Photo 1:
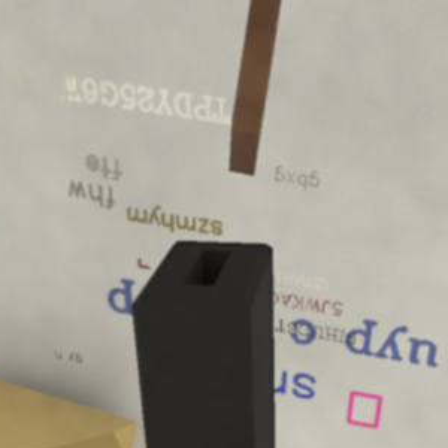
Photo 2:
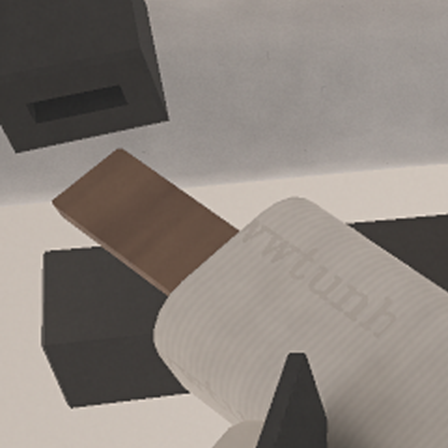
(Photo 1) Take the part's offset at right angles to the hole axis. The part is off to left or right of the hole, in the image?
Right

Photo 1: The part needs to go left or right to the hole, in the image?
Left

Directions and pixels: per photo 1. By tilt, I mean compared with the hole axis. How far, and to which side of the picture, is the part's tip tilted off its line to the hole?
11° to the left

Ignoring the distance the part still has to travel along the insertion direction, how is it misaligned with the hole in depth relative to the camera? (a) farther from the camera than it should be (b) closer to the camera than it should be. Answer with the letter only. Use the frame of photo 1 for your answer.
b

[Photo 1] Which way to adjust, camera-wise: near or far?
Far.

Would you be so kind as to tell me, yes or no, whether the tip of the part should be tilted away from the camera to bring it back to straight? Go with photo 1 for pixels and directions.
Yes

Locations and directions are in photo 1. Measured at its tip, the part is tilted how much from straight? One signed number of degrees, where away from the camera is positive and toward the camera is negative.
-31°
